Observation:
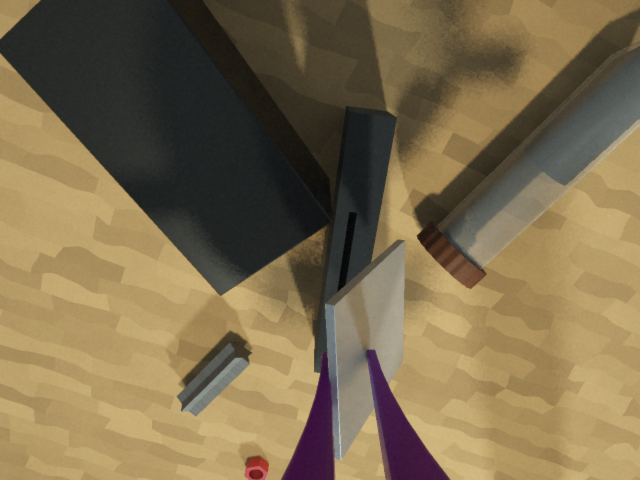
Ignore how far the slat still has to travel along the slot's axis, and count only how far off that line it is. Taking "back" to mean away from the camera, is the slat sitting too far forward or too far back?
too far back
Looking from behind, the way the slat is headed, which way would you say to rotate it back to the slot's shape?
Clockwise.
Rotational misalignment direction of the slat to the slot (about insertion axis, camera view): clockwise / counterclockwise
counterclockwise
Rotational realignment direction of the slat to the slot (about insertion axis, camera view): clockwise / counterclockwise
clockwise
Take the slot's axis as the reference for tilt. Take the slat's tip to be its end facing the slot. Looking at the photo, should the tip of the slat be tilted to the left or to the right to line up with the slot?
To the left.
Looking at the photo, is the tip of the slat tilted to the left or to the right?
To the right.
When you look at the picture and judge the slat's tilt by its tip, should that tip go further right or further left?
The tip should go further left.
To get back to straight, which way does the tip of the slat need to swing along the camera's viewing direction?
Toward the camera
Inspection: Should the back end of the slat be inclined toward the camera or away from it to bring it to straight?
The back end should be inclined 9° away from the camera.
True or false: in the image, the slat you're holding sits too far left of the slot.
False
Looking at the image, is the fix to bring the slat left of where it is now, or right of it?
The fix is to bring it left.
